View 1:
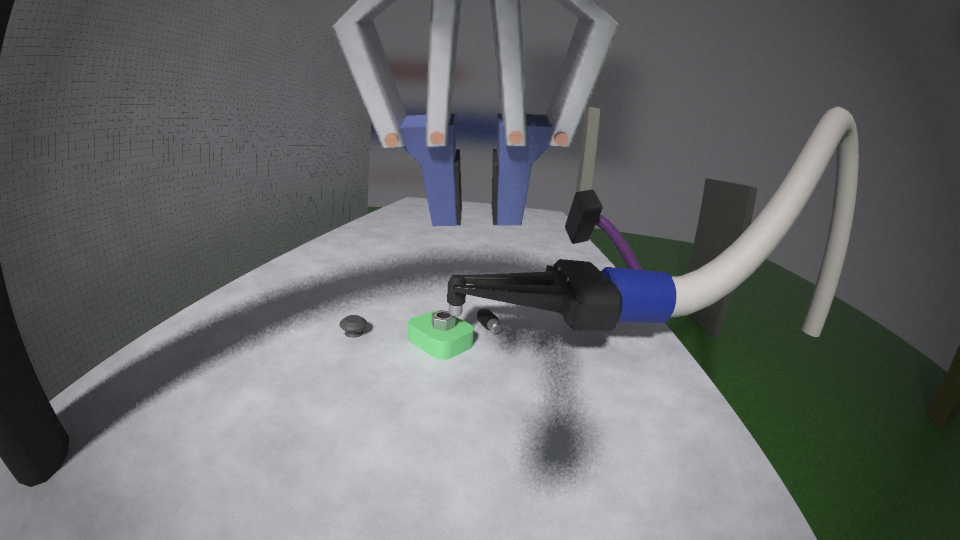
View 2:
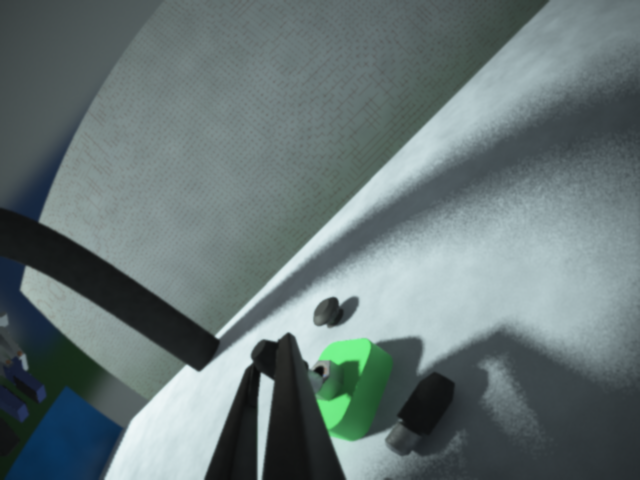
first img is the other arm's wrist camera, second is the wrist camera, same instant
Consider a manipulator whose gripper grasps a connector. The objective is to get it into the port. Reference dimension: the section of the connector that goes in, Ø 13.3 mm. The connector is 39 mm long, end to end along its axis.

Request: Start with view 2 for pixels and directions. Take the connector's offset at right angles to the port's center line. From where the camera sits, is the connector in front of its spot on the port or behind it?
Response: in front
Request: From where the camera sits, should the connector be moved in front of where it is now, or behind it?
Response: behind
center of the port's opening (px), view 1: x=443, y=315
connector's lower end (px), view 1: x=455, y=314
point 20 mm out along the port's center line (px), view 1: x=444, y=296
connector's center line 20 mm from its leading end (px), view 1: x=456, y=295
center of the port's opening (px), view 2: x=316, y=375
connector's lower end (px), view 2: x=316, y=387
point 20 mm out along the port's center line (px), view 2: x=288, y=358
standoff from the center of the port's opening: 1.4 mm
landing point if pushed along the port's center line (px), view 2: x=318, y=389
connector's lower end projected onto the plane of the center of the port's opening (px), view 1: x=455, y=315
